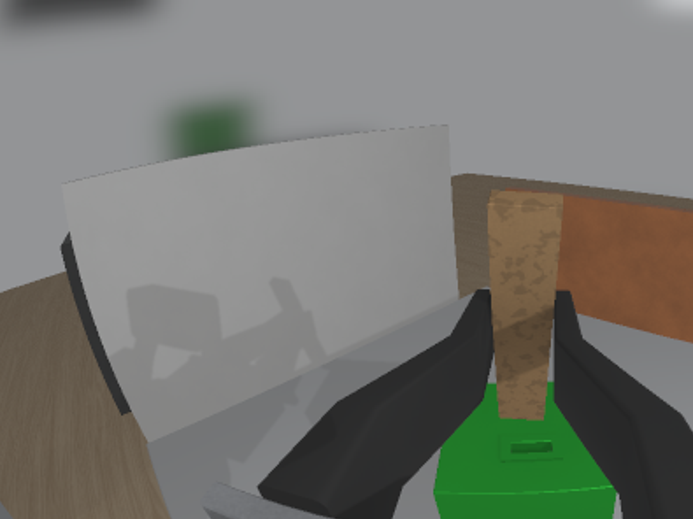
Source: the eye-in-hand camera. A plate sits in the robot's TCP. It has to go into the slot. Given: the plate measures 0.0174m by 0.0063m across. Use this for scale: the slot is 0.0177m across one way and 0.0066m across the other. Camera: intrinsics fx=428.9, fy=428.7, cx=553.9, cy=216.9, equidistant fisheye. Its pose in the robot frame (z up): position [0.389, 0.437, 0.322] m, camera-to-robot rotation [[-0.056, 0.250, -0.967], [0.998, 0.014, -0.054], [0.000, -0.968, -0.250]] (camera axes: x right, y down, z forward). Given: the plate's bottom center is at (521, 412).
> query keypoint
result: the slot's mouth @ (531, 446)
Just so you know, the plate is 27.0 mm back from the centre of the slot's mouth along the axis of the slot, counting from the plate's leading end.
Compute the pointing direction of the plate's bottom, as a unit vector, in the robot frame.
[-0.34, -0.08, -0.94]
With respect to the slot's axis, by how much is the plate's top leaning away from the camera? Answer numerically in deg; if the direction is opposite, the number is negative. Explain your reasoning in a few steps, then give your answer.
If it were straight, the plate would be seen about 49° from end-on
It's seen about 29° from end-on
Its top leans 49 - 29 = 20° closer to the camera, so its bottom points farther from the camera
Answer: -20
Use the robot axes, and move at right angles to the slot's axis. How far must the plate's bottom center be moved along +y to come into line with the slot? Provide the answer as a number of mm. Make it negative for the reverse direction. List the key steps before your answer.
Move right ≈ 3.2 mm, along [-0.14, 0.99, 0.00]
Move farther from the camera ≈ 7.1 mm, along [-0.99, -0.14, 0.00]
y: 3.2 × 0.99 + 7.1 × -0.14 = 2.2 mm
Answer: 2.2
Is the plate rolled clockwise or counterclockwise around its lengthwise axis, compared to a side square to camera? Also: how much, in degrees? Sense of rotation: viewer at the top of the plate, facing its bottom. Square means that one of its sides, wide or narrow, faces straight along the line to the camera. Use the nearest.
clockwise, 3°
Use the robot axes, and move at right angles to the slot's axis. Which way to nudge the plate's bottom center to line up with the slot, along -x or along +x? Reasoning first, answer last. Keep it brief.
Move right ≈ 3.2 mm, along [-0.14, 0.99, 0.00]
Move farther from the camera ≈ 7.1 mm, along [-0.99, -0.14, 0.00]
x: 3.2 × -0.14 + 7.1 × -0.99 = -7.5 mm
Answer: -x
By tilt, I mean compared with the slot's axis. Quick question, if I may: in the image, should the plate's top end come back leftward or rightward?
It should come back 2° leftward.
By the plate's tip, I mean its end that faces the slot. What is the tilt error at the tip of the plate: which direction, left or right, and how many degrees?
Left, 2°
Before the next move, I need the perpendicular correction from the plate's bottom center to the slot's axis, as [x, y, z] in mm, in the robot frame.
[-7.5, 2.2, 0.0]
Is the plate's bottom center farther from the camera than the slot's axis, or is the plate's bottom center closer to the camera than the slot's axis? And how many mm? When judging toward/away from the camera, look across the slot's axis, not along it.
closer, 7.1 mm
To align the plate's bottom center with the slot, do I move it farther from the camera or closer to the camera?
farther
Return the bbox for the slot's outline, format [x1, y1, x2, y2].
[511, 440, 552, 452]
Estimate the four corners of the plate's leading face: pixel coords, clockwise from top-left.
(500, 404), (544, 407), (543, 420), (499, 417)
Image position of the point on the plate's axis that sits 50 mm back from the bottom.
(522, 333)
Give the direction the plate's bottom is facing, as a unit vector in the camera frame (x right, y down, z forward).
[-0.06, 0.82, 0.57]
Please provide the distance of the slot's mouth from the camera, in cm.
19.8 cm
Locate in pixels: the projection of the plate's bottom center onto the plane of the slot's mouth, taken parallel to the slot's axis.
(524, 458)
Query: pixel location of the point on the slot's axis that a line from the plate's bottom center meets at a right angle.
(529, 401)
